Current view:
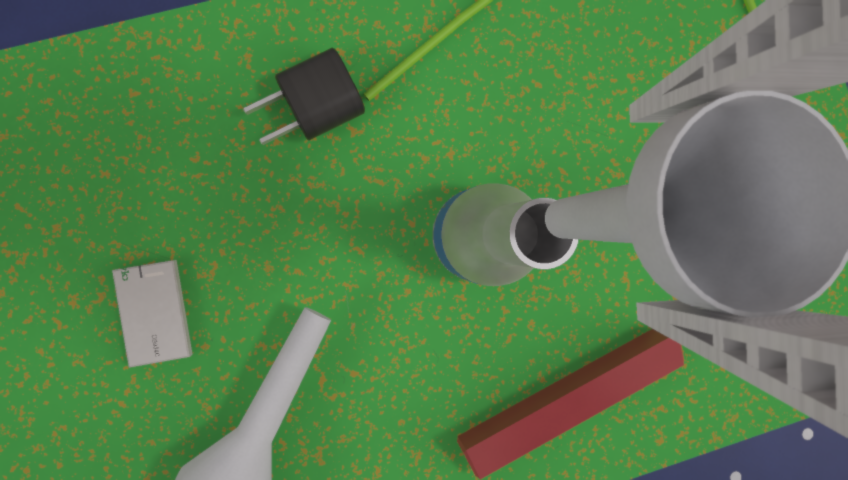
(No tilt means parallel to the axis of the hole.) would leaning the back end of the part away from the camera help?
no

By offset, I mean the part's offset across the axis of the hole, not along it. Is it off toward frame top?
Yes

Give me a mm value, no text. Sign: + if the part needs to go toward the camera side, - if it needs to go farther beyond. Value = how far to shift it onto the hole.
4.0

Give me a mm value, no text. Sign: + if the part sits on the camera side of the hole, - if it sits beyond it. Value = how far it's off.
-4.0

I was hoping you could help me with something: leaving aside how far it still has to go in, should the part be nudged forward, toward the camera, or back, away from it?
forward
